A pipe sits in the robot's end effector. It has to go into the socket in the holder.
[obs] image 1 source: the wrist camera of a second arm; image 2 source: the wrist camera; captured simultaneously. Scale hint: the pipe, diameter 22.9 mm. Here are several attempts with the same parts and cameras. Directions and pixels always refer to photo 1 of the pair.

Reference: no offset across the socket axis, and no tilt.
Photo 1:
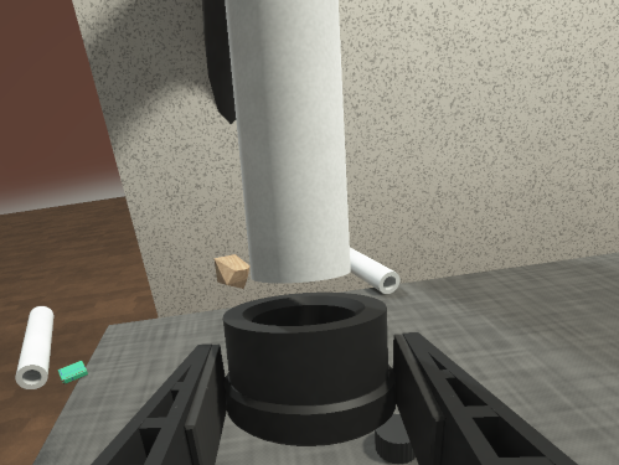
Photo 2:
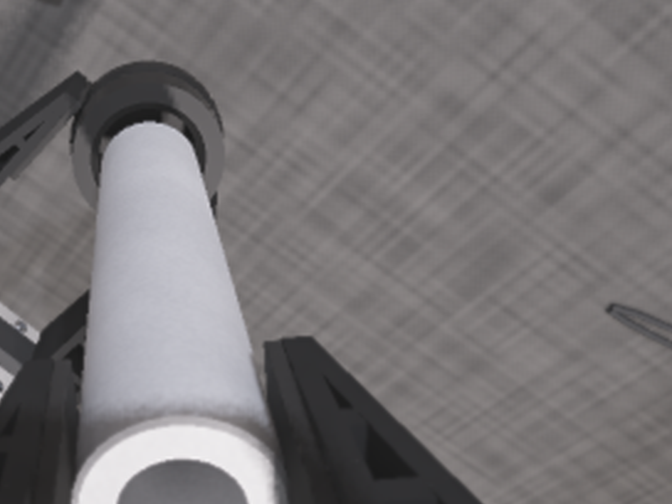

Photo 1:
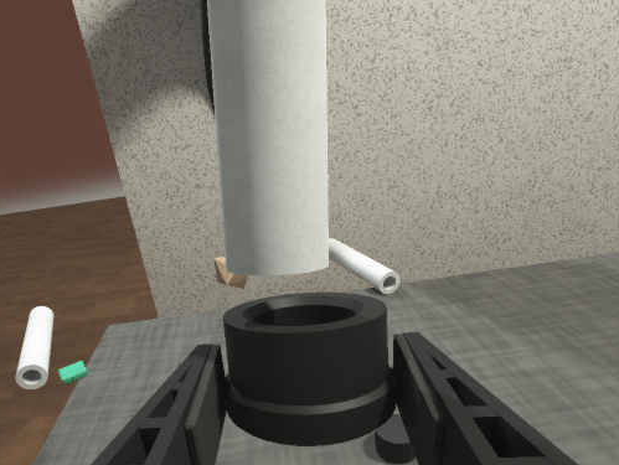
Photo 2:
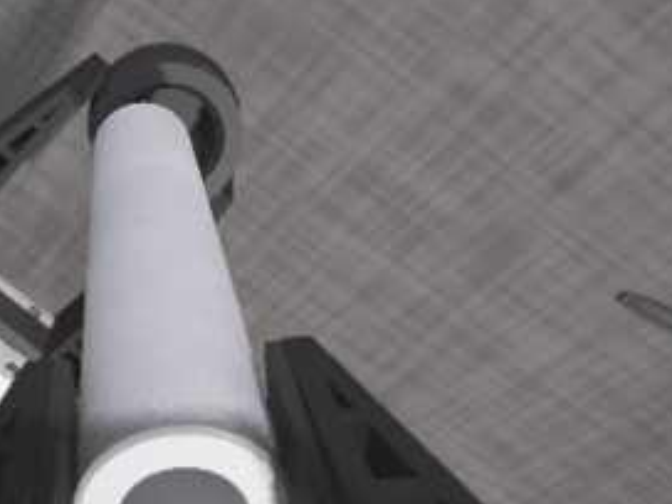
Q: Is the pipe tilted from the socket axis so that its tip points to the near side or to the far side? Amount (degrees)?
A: 1 deg to the far side

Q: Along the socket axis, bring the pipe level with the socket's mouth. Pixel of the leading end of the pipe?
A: (280, 314)
